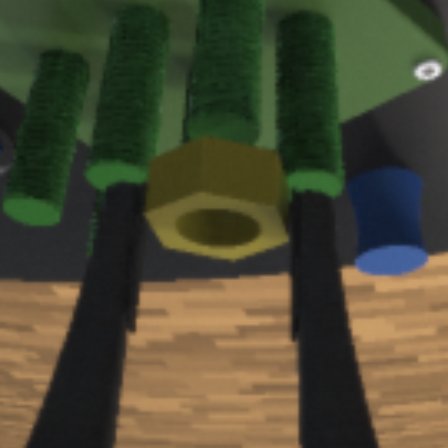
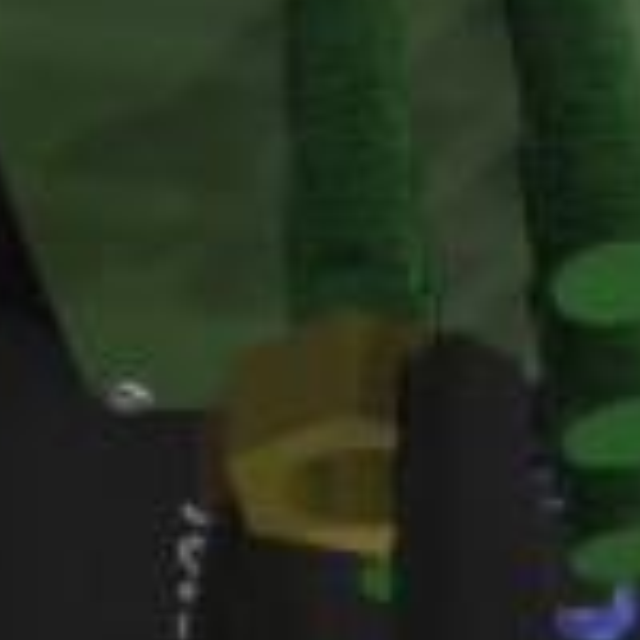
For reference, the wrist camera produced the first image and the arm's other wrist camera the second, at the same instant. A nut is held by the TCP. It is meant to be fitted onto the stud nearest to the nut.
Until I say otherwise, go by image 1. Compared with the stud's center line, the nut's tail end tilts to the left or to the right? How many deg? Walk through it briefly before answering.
Leading end at [220, 172]
10 mm back along its center line: [218, 227]
If it were straight, that would be at [217, 227]
The difference has a component of 0.2 px to the right
At about 6.9 px/mm, that's 0.2 / 6.9 = 0.0 mm
Its tail end leans asin(0.0 / 10) = 0° that way
Answer: 0°

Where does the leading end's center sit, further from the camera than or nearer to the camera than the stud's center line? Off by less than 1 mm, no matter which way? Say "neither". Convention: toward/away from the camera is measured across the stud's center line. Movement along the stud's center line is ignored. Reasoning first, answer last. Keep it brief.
Image 1: leading end at [220, 172], stud at [223, 135]
Image 2: leading end at [359, 385], stud at [355, 315]
Let g be the gap along the axis, d the offset away from image 1's camera, and s the offset to the right in image 1
s ≈ 0.0 mm
In image 1 it looks 6.0 mm out along the axis: 0.83 g + 0.56 d = 6.0
In image 2 it looks 0.0 mm across the axis (right is positive): 0.77 d + 0.63 s = 0.0
Solving: g = 7.2 mm, d = 0.0 mm
Answer: neither

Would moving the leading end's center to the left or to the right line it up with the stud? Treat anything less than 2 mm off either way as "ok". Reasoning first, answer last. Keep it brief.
Leading end at [220, 172], stud at [223, 135]
Gap along the axis ≈ 7.3 mm
Pushed straight on, it lands at [223, 135]
Its miss has a component of 0.0 px to the left
Scale that way ≈ 6.34 px/mm
Offset = 0.0 / 6.34 = 0.0 mm
Answer: ok
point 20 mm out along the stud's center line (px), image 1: [216, 243]
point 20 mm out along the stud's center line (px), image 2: [366, 517]
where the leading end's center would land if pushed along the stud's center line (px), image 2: [355, 315]
